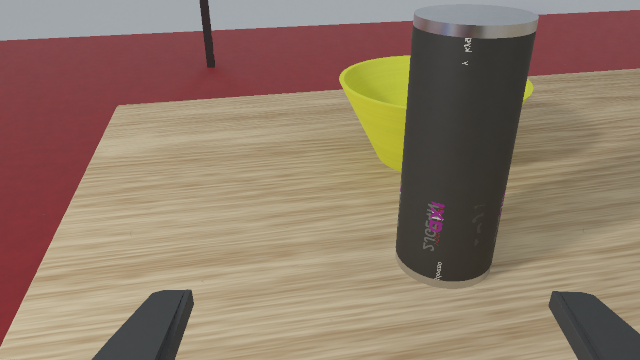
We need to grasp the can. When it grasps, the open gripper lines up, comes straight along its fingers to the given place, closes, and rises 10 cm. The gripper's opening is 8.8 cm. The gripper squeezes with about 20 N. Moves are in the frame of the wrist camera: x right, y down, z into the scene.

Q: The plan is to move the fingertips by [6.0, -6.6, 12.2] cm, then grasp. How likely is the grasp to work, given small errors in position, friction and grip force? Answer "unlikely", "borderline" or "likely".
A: likely

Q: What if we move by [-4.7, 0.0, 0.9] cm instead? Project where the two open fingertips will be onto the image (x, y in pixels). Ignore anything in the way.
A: [24, 288] and [355, 290]

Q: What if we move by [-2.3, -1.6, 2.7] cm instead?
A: [141, 221] and [431, 222]

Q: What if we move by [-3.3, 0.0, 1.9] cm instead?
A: [95, 280] and [402, 282]

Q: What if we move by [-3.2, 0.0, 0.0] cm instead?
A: [65, 295] and [419, 297]

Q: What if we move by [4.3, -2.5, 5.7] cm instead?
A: [351, 191] and [596, 191]

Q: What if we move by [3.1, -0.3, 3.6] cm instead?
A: [318, 260] and [595, 261]

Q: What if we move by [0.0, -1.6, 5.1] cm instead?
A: [230, 215] and [481, 215]
